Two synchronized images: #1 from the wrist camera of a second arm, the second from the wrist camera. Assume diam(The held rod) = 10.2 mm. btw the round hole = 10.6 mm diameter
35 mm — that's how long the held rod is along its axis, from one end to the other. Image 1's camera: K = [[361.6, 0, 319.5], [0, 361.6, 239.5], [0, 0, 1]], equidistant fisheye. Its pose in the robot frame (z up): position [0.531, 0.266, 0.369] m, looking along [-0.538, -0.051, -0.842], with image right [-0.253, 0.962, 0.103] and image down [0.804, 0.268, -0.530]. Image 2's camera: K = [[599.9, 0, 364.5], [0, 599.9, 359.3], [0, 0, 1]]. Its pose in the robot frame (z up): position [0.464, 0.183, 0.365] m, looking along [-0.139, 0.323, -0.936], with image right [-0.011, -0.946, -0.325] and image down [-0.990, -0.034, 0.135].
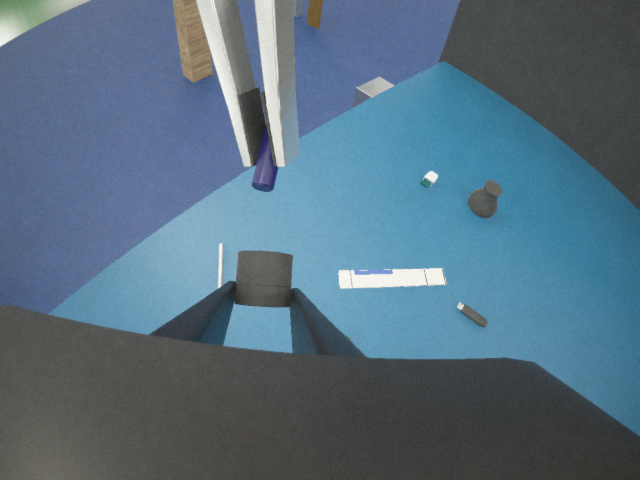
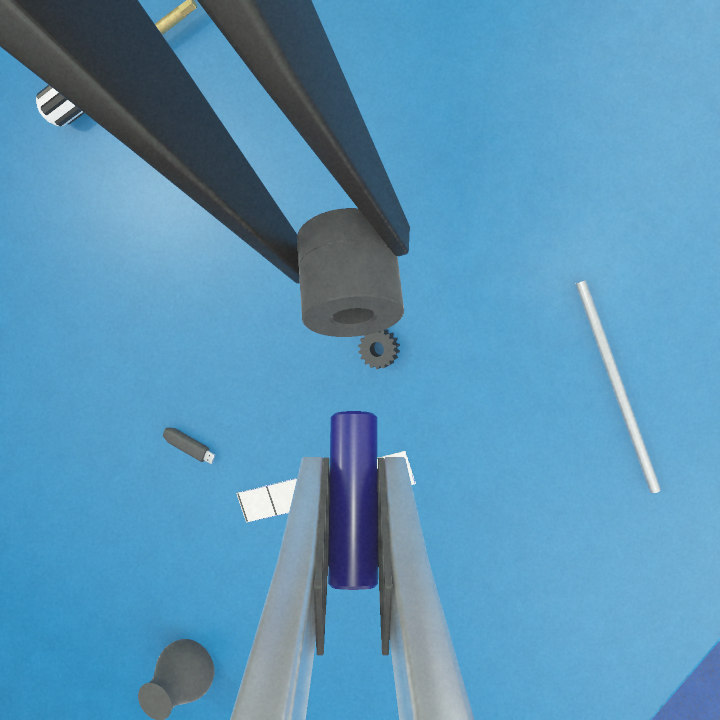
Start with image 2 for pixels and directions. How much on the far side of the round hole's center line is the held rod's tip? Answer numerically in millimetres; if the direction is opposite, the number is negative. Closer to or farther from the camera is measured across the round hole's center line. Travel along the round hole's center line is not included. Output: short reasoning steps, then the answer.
Image 2: tip at (354, 414), round hole at (353, 318)
Image 1: tip at (262, 188), round hole at (265, 253)
Let g be the gap along the axis, d the offset away from image 2's camera, and s the offset to the right in image 2
s ≈ -2.0 mm
In image 2 it looks 20.8 mm out along the axis: 0.92 g + 0.4 d = 20.8
In image 1 it looks 28.8 mm out along the axis: 1.0 g - 0.09 d - 0.04 s = 28.8
Solving: g = 27.7 mm, d = -11.6 mm
=> -11.6
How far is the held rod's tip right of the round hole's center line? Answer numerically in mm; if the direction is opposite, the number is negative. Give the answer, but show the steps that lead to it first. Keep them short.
Tip at (354, 414), round hole at (353, 318)
Gap along the axis ≈ 27.8 mm
Pushed straight in, it lands at (343, 298)
Its miss has a component of 8.1 px left
Scale that way ≈ 4.13 px/mm
Offset = 8.1 / 4.13 = 2.0 mm
=> -2.0
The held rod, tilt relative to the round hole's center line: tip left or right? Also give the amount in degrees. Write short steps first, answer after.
Tip at (354, 414)
30 mm back along its center line: (353, 559)
If it were straight, that would be at (366, 558)
The difference has a component of 13.9 px left
At about 4.93 px/mm, that's 13.9 / 4.93 = 2.8 mm
Its back end leans asin(2.8 / 30) = 5° that way, so its tip points right
=> right, 5 degrees
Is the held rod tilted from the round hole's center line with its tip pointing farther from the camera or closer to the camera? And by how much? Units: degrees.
closer, 5 degrees
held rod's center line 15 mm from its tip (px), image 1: (269, 158)
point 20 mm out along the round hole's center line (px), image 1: (268, 211)
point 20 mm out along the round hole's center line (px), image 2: (360, 394)
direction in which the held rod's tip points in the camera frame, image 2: [0.00, -0.97, 0.25]
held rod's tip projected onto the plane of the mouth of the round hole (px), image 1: (257, 250)
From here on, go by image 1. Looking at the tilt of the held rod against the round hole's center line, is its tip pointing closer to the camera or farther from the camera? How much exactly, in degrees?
closer, 2 degrees
